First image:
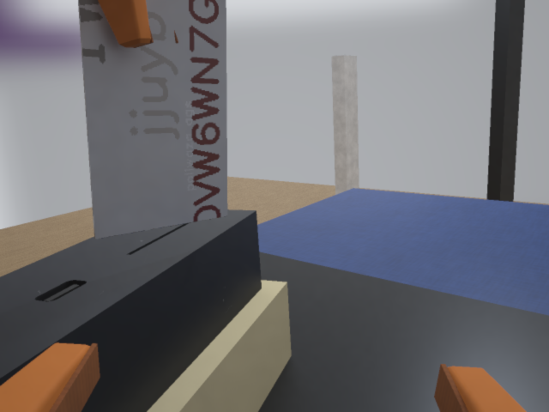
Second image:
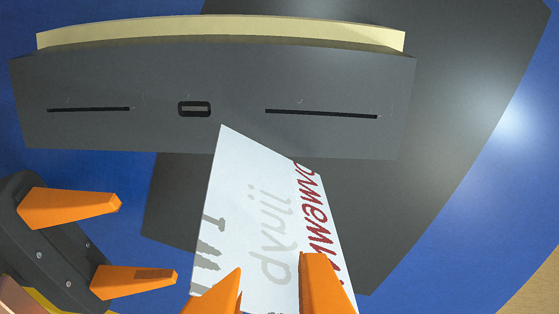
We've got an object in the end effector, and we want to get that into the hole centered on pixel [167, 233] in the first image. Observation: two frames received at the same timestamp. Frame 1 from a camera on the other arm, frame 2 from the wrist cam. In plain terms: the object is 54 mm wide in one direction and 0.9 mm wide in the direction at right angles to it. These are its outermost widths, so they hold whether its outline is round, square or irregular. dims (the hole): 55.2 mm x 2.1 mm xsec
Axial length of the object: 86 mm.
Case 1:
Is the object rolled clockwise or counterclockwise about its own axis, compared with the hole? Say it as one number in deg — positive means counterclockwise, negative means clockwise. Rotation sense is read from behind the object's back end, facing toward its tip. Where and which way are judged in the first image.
-29.6
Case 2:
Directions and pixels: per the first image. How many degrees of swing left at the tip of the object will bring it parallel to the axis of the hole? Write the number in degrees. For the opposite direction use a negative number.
-4.2
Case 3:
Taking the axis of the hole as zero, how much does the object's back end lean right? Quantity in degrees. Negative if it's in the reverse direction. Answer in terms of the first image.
4.2
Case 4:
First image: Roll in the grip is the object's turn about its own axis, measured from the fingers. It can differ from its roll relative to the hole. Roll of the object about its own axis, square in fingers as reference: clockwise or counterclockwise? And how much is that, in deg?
Clockwise, 30.1 degrees
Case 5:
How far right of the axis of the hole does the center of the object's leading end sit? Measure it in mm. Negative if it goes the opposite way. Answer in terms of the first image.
0.2
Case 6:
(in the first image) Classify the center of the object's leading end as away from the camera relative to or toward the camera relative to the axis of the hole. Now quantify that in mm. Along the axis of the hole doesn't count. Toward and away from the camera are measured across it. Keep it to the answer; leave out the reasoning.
Toward, 28.3 mm
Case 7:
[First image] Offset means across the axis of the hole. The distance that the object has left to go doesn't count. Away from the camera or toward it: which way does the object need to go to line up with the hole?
away
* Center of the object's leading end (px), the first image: [167, 226]
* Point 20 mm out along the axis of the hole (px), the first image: [162, 188]
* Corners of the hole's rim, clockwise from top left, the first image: [126, 254], [196, 217], [200, 217], [131, 254]
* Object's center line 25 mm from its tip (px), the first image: [164, 159]
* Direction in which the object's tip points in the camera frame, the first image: [-0.02, 0.98, 0.22]
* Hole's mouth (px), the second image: [323, 113]
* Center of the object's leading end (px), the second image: [272, 151]
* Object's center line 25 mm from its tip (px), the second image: [275, 183]
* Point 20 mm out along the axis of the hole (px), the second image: [330, 129]
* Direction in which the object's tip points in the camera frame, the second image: [-0.07, -0.52, 0.85]
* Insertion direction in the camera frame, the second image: [-0.03, -0.46, 0.89]
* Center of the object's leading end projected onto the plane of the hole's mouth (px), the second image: [272, 141]
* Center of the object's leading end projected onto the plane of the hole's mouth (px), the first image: [170, 253]
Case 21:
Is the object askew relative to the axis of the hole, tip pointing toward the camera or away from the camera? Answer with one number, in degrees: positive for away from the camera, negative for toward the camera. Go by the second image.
-4.1
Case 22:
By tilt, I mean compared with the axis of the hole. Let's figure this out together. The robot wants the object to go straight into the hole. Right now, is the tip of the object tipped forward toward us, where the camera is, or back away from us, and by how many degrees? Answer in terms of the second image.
Forward toward us, 4.1 degrees.
